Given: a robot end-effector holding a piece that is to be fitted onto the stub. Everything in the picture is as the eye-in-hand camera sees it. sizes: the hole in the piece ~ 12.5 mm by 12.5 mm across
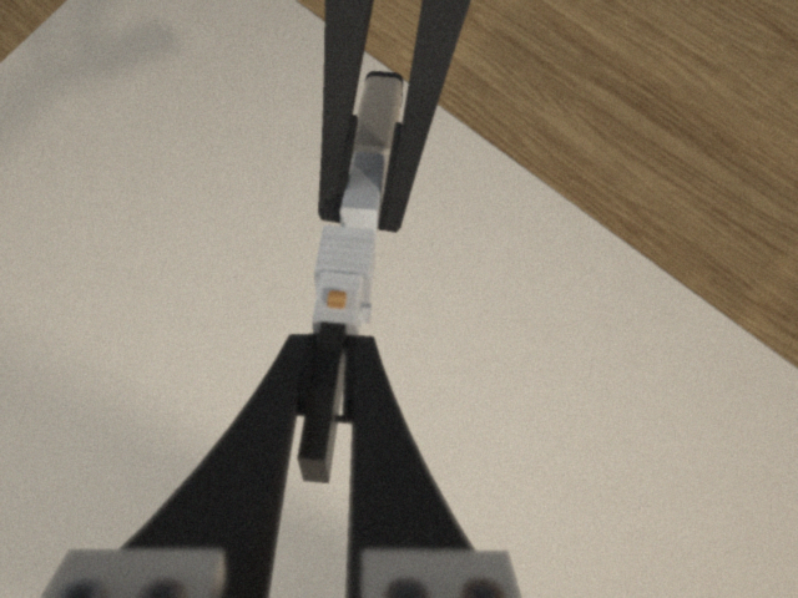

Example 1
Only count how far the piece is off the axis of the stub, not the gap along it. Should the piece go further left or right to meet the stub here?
right
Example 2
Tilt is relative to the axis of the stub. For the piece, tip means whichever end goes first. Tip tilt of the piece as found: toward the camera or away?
As found, the tip is tilted 18° toward the camera.
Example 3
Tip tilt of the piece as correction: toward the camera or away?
As correction, the tip should be tilted 18° away from the camera.
